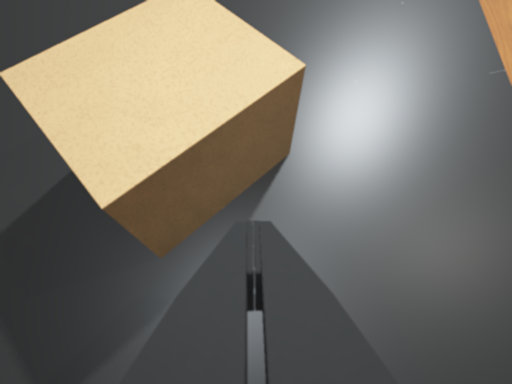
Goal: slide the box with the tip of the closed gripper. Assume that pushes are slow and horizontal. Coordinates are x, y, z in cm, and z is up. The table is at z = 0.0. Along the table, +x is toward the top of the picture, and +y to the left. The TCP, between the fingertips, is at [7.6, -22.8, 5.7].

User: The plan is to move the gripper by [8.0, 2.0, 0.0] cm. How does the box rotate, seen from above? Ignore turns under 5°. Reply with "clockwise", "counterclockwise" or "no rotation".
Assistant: counterclockwise

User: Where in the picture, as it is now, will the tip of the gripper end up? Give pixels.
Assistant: [213, 80]

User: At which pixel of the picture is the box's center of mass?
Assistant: [173, 121]

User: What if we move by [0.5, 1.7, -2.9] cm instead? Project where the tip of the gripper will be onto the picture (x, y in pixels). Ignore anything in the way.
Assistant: [217, 244]

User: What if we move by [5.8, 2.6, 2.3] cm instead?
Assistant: [187, 75]

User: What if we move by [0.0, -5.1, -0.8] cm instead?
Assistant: [382, 243]

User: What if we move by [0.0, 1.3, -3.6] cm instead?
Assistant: [227, 260]

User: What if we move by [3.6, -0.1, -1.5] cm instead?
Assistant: [256, 172]

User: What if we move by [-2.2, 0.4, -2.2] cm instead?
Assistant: [244, 306]

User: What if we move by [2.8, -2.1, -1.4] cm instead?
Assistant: [299, 187]
